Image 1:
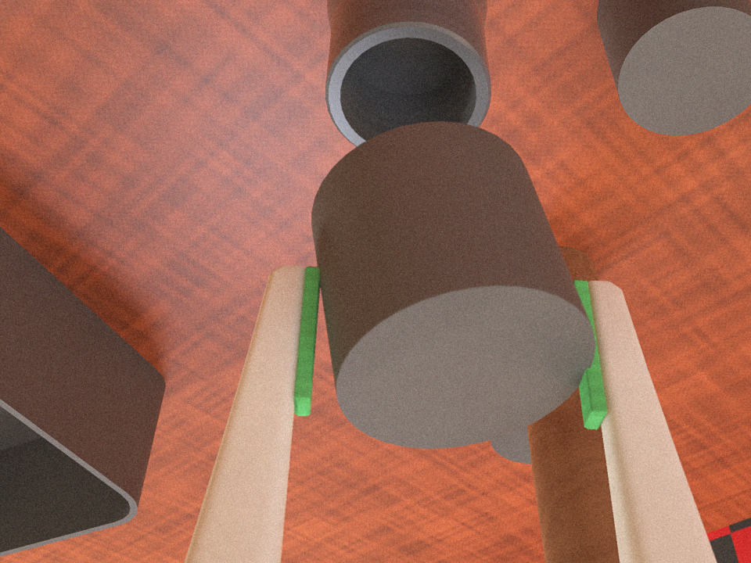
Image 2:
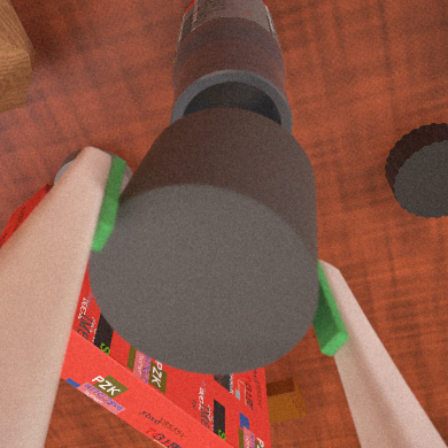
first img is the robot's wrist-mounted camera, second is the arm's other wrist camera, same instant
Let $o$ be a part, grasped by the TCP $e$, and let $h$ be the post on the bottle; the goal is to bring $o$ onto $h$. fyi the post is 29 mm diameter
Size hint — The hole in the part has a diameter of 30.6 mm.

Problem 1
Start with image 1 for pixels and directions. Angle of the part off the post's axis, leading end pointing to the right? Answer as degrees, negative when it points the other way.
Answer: -10

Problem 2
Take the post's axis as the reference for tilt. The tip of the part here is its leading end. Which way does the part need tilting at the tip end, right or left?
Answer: Right

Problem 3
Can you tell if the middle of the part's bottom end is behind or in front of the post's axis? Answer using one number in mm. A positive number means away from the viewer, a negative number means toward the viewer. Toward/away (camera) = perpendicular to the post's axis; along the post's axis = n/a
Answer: 0.5

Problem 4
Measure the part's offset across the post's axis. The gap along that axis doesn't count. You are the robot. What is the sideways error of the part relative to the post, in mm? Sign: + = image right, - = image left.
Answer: +1.8 mm

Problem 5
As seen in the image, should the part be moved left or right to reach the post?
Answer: Left

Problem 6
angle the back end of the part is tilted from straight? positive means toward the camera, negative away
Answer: -2°

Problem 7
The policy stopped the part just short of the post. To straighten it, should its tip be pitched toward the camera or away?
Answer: Its tip should be pitched away from the camera.
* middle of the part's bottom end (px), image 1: (421, 210)
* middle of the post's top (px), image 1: (408, 98)
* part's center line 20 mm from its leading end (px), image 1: (448, 308)
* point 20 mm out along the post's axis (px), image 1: (409, 171)
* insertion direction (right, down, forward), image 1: [0.02, -0.72, 0.69]
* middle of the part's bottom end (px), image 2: (226, 191)
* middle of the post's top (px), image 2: (230, 129)
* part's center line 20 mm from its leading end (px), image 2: (210, 246)
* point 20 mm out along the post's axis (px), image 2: (232, 173)
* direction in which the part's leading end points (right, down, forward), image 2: [0.20, -0.49, 0.85]
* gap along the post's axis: 28.9 mm
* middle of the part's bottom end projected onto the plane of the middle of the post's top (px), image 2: (224, 125)
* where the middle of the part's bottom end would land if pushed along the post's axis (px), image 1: (418, 100)

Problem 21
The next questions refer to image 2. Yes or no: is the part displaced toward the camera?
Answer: Yes

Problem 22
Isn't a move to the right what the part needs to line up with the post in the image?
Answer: Yes

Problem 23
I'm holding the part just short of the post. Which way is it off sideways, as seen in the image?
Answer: Left.
